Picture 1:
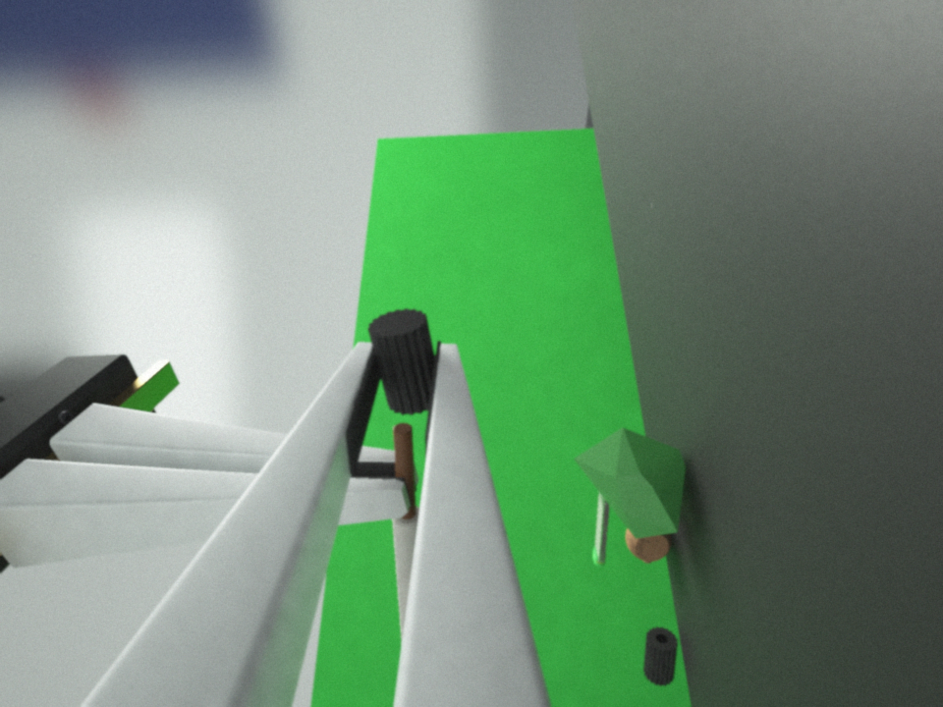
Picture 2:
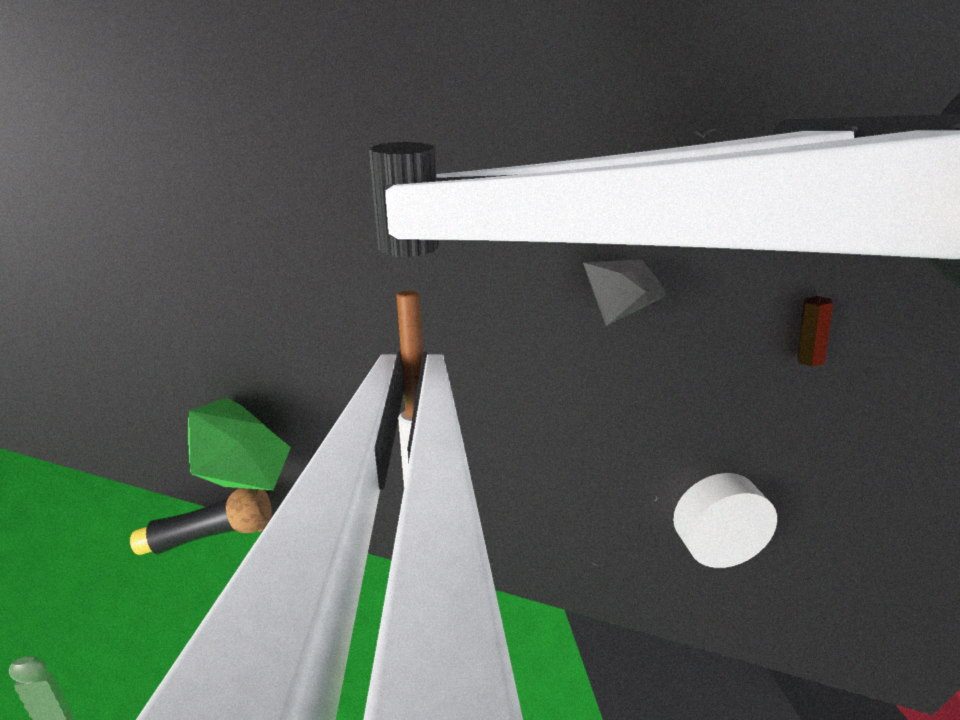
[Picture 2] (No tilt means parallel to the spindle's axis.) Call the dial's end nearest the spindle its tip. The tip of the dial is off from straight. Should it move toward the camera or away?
toward

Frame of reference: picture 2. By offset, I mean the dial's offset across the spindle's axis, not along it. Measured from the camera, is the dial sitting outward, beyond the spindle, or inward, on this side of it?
Outward

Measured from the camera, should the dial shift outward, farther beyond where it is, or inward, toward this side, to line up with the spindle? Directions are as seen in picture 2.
Inward

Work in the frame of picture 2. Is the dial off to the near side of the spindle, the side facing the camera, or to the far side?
far

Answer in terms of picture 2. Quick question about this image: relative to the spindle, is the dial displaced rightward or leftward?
It's displaced rightward.

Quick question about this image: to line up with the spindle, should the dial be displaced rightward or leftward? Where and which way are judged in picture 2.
It should be displaced leftward.

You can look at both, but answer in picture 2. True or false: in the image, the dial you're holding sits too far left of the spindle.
False
